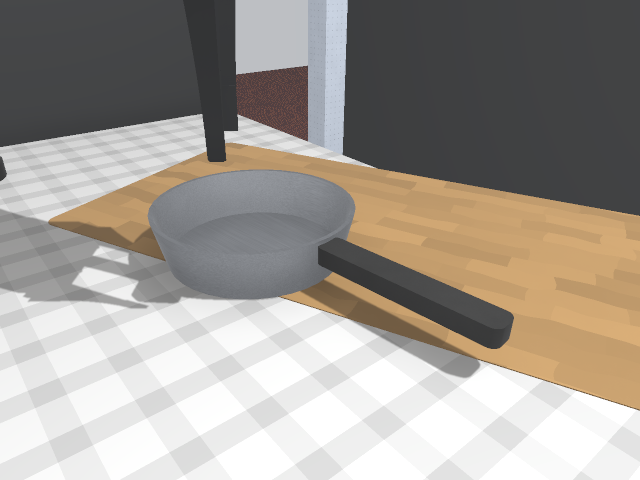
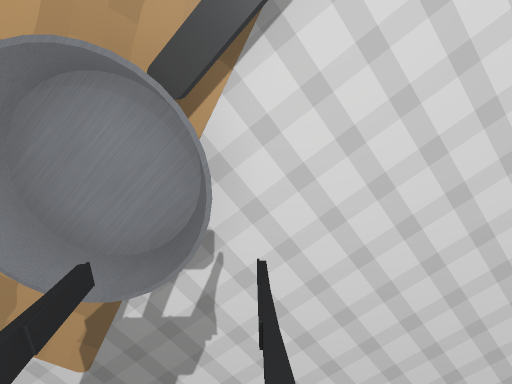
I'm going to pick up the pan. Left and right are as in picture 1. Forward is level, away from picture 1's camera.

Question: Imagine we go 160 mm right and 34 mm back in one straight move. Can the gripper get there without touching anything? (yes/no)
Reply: yes
